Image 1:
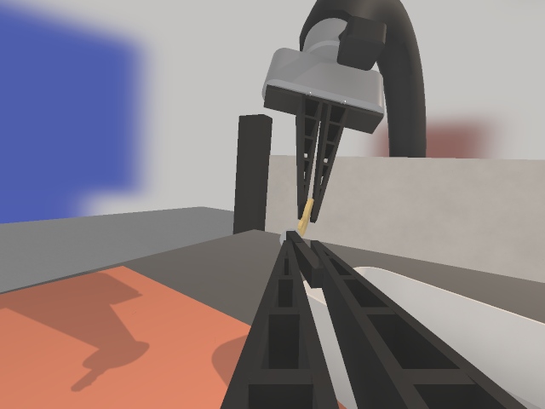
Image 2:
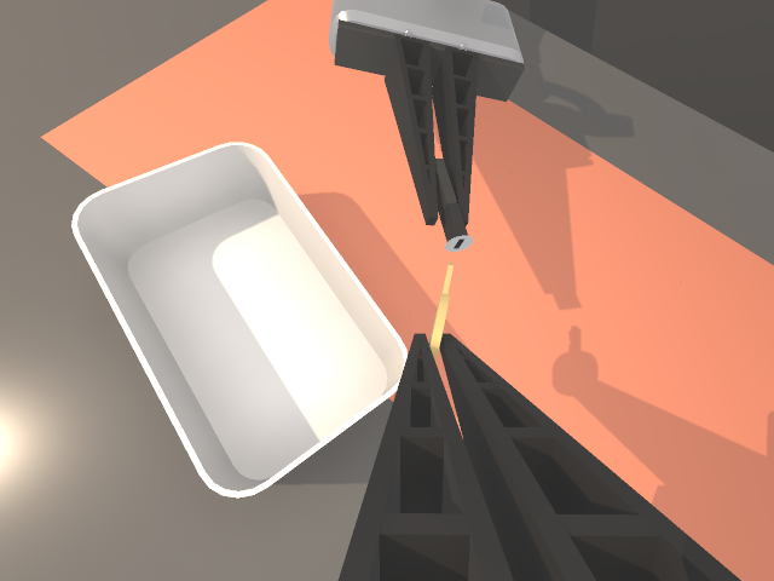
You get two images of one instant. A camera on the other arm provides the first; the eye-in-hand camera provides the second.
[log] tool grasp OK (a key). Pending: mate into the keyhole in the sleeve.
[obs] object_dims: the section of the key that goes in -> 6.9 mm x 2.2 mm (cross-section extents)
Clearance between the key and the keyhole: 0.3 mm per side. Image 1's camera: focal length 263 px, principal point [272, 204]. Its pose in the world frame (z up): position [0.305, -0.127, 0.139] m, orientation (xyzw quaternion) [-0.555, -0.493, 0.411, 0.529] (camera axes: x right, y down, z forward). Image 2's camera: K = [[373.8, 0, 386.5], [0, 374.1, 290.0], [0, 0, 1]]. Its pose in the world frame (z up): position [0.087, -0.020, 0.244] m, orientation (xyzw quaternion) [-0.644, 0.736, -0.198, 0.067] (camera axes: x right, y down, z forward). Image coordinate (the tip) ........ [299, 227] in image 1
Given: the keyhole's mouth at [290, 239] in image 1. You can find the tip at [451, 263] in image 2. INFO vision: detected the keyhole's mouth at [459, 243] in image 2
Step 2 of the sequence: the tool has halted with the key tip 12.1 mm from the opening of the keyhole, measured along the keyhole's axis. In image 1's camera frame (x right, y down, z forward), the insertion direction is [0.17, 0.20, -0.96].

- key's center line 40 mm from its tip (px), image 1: [307, 215]
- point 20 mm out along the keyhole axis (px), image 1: [283, 229]
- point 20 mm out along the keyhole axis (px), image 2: [471, 283]
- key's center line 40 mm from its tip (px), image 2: [432, 352]
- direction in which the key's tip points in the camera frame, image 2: [0.25, -0.85, 0.46]
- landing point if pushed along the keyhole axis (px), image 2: [444, 239]
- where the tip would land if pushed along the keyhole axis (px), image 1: [304, 232]

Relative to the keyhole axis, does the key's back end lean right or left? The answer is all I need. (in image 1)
right

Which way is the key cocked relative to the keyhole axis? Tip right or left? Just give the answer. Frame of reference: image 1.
left

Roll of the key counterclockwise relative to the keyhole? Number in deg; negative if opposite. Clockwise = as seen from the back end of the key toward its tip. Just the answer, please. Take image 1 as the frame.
13

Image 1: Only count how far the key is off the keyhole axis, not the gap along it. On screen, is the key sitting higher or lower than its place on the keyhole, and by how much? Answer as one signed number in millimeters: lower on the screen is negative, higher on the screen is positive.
+3 mm

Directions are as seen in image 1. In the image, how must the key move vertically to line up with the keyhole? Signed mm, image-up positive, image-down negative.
-3 mm

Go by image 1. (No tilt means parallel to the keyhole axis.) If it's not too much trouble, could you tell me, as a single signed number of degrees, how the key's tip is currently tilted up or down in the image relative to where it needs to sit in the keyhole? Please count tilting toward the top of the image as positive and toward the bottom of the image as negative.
+3°

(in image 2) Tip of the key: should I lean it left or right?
Left.

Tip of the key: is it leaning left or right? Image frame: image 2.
Right.

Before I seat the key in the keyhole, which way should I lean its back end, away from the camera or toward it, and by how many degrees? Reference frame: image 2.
Away from the camera, by 11 degrees.
